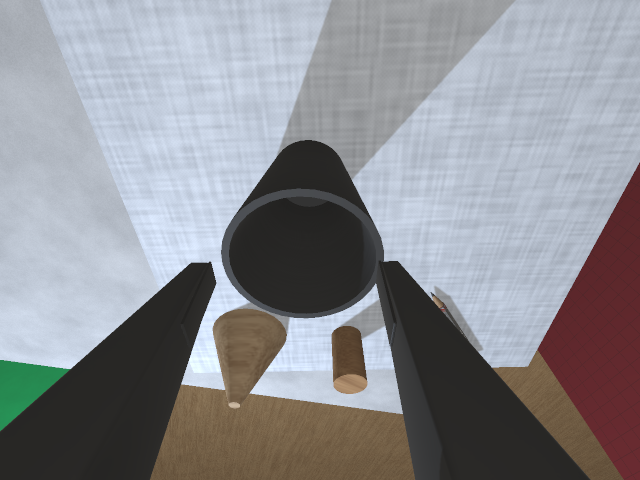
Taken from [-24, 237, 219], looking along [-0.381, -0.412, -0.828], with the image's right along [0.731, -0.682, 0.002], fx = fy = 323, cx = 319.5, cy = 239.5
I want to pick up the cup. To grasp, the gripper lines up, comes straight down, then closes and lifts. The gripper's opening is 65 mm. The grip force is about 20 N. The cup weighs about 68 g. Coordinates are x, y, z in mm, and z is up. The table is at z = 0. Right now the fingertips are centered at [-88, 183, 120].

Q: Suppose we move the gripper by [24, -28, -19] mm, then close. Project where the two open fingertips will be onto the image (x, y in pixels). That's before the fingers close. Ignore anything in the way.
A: [306, 251] and [449, 250]

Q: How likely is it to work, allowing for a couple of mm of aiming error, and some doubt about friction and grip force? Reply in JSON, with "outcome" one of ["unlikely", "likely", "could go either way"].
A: {"outcome": "could go either way"}
